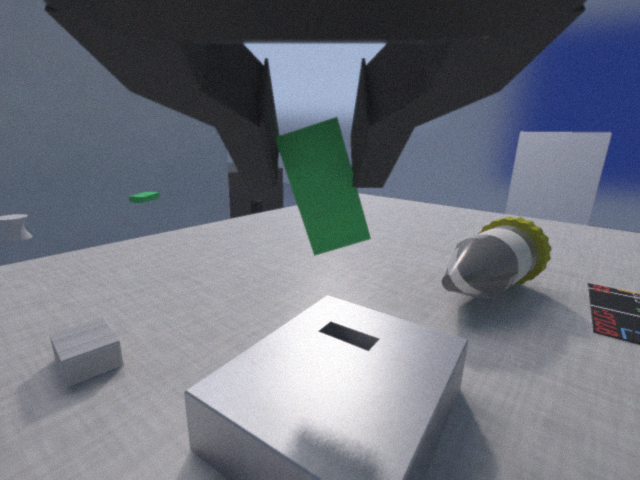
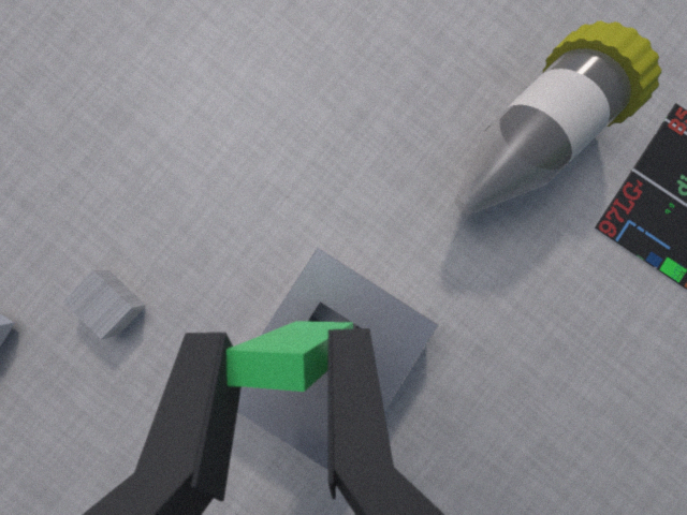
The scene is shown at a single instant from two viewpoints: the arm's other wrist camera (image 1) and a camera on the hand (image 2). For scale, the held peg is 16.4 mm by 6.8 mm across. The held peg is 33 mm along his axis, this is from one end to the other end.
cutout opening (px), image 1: (348, 335)
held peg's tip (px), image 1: (341, 243)
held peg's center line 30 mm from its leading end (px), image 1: (309, 139)
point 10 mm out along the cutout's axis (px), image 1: (349, 305)
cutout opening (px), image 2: (335, 324)
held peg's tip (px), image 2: (324, 334)
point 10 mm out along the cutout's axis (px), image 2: (335, 329)
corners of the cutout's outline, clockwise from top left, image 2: (320, 301), (362, 328), (350, 348), (307, 320)
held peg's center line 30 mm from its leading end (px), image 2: (271, 365)
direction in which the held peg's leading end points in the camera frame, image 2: [0.31, 0.00, 0.95]
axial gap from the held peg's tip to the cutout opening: 28.6 mm
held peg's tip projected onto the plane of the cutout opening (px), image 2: (326, 319)
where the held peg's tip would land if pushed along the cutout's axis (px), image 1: (337, 331)
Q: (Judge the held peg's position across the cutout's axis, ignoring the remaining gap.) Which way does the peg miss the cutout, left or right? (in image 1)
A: left
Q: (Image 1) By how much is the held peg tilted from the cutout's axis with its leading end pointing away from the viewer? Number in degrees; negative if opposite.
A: +3
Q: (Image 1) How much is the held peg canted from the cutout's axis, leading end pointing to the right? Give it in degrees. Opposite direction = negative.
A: +18
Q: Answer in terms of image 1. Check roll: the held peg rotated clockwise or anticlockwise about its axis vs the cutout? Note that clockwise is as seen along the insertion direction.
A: anticlockwise
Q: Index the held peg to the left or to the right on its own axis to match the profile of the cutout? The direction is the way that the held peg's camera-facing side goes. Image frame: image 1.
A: left
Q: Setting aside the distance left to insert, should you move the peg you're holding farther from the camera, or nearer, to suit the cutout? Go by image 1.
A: Nearer
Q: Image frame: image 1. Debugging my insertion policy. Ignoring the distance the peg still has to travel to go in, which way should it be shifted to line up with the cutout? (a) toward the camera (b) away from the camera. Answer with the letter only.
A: a
